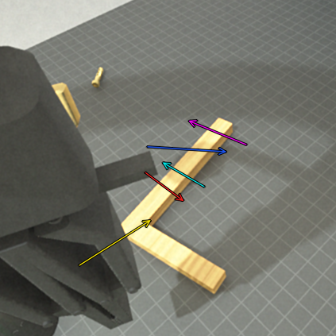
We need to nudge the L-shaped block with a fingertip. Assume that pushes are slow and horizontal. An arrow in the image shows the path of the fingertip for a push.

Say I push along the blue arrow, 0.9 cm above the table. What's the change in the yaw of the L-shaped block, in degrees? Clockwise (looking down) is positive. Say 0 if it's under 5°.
22
